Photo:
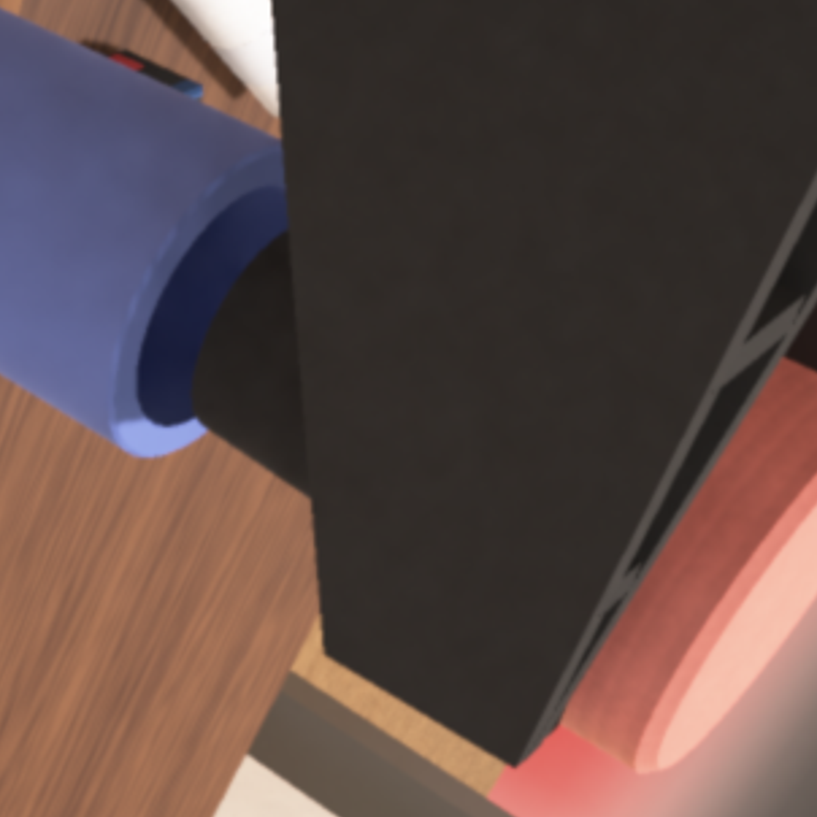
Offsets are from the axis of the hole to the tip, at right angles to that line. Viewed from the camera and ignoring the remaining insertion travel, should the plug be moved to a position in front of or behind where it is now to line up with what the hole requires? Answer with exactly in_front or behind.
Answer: in_front
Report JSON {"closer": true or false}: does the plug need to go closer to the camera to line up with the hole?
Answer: {"closer": true}
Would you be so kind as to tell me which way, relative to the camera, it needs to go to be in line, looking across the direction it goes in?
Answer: Toward the camera
